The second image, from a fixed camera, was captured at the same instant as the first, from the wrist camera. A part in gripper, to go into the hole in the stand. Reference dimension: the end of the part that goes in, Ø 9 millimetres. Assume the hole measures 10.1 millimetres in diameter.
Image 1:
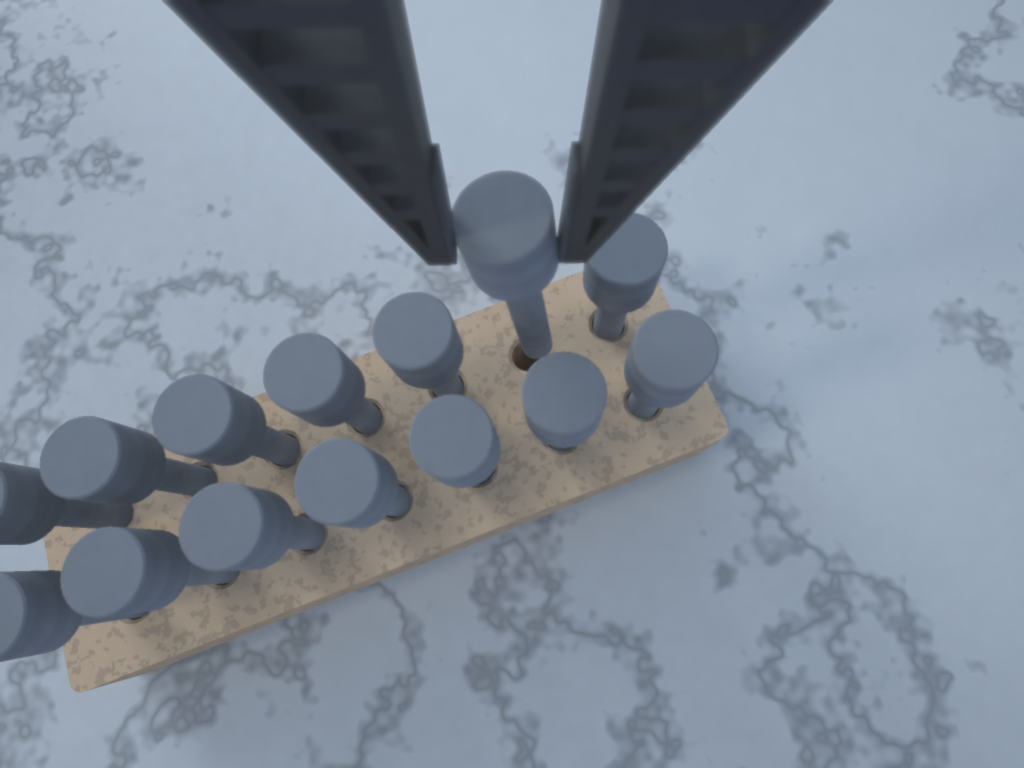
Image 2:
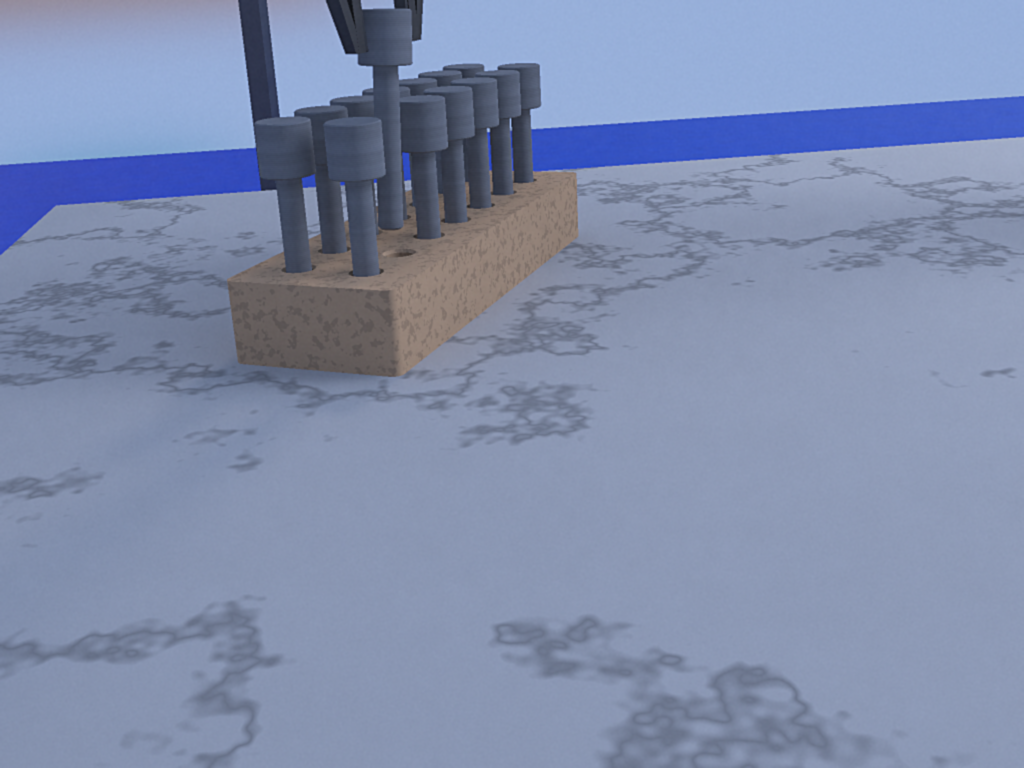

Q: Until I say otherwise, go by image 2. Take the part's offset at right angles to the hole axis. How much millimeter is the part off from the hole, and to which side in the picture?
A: 2 mm to the left

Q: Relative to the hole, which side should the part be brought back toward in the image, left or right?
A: Right

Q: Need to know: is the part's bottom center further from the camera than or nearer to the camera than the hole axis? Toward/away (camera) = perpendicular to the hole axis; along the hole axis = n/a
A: Nearer

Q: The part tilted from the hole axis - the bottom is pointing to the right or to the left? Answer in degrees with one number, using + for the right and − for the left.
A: -2.8

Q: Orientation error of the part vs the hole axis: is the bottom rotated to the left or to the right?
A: Left

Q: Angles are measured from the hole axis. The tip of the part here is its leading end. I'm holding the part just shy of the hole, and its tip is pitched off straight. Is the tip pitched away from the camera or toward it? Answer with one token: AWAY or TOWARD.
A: TOWARD

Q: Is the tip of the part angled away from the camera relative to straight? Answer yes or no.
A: no
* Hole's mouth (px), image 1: (528, 354)
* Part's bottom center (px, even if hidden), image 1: (537, 345)
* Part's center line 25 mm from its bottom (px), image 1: (528, 314)
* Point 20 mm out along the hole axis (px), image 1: (525, 333)
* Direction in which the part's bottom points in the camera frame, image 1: [0.12, 0.25, 0.96]
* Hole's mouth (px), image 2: (399, 252)
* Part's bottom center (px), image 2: (390, 228)
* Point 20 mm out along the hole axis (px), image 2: (394, 198)
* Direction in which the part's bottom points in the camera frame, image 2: [0.00, 0.95, 0.31]
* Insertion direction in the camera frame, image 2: [0.05, 0.94, 0.35]
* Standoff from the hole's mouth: 10 mm
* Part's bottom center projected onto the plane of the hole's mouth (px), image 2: (393, 254)
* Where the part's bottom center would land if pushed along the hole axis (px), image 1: (538, 355)

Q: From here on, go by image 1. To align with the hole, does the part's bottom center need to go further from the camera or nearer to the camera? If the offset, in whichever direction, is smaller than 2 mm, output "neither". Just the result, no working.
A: neither
